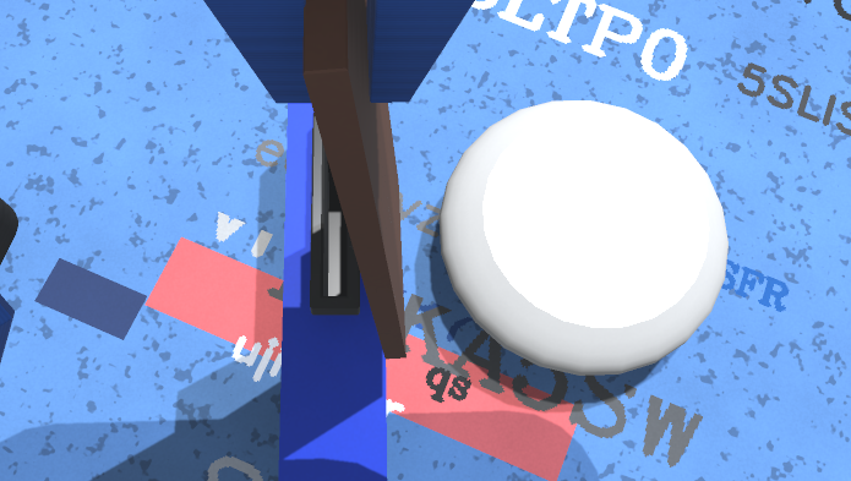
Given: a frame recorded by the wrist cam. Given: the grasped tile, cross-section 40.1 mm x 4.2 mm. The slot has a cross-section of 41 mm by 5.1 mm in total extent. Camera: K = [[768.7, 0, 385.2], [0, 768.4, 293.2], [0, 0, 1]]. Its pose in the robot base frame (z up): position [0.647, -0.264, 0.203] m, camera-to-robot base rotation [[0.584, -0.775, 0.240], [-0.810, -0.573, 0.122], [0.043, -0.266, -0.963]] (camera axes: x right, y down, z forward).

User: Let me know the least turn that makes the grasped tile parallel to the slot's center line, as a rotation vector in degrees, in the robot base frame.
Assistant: [10, -1, 0]
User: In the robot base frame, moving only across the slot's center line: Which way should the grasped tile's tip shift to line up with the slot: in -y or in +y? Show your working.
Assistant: Move right ≈ -12.7 mm, along [0.56, -0.83, 0.00]
Move away from the camera ≈ 15.4 mm, along [0.83, 0.56, 0.00]
y: -12.7 × -0.83 + 15.4 × 0.56 = 19.2 mm
So: +y
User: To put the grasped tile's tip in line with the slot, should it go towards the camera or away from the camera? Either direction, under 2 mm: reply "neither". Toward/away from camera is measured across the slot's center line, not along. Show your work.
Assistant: Tip at [392, 266], slot at [335, 205]
Gap along the axis ≈ 6.0 mm
Pushed straight in, it lands at [391, 275]
Its miss has a component of 66.7 px towards the camera
Scale that way ≈ 4.33 px/mm
Offset = 66.7 / 4.33 = 15.4 mm
So: Away
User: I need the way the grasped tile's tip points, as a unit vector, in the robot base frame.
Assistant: [-0.02, -0.17, -0.99]
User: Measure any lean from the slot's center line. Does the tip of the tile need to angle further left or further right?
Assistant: Further left
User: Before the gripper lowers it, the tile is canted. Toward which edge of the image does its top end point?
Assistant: Left
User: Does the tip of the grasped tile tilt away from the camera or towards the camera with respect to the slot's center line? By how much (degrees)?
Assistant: 6 deg towards
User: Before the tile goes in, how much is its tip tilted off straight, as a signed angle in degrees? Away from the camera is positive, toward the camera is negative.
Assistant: -6°
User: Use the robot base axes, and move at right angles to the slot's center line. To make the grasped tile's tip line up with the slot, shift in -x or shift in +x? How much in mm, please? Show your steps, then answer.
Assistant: Move right ≈ -12.7 mm, along [0.56, -0.83, 0.00]
Move away from the camera ≈ 15.4 mm, along [0.83, 0.56, 0.00]
x: -12.7 × 0.56 + 15.4 × 0.83 = 5.7 mm
So: 5.7 mm +x
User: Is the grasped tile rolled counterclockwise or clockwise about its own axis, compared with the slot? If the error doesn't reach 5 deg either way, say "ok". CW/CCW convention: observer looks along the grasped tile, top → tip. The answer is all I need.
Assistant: ok
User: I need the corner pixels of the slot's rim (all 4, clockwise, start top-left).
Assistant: [324, 121], [347, 122], [346, 295], [322, 295]
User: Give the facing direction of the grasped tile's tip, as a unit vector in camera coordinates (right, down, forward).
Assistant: [0.08, 0.37, 0.92]
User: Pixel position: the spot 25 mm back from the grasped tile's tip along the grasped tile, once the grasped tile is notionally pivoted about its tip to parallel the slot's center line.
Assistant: [399, 224]
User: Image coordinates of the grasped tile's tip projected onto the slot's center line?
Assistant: [334, 195]
